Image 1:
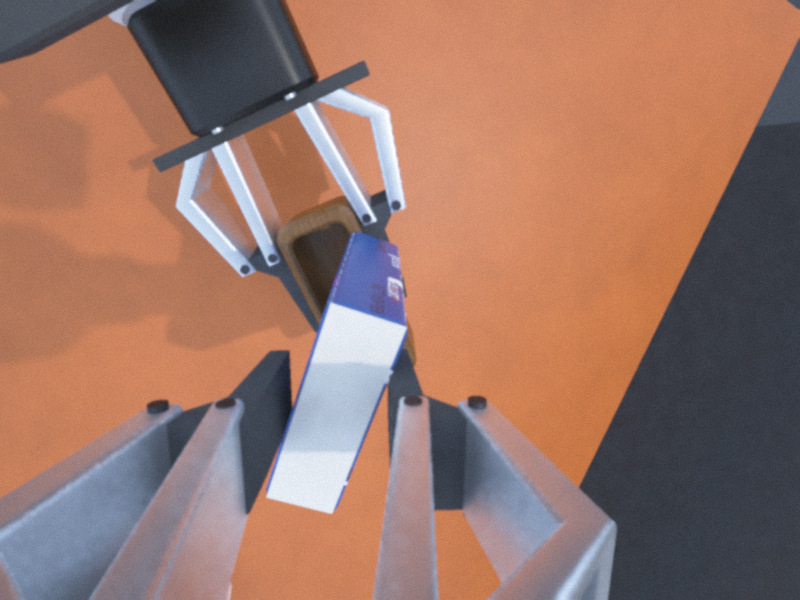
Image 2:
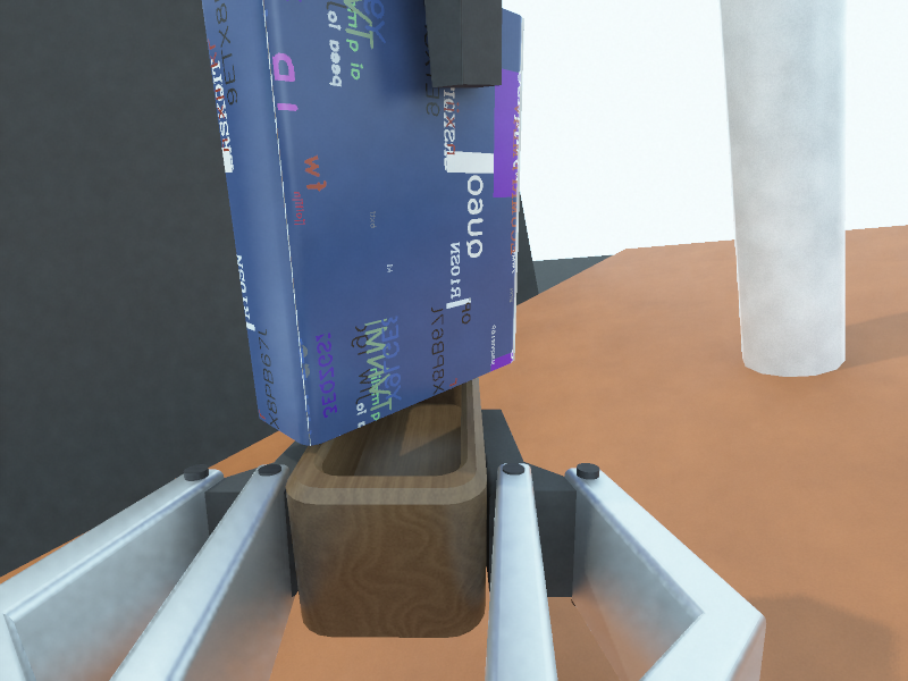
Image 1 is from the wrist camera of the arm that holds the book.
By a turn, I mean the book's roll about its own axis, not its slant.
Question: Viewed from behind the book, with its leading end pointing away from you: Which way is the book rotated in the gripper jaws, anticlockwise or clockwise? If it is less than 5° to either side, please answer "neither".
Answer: Clockwise
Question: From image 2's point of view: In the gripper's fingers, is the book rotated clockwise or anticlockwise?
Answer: Clockwise
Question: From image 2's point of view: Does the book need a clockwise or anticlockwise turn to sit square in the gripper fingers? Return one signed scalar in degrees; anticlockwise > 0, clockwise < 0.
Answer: 19
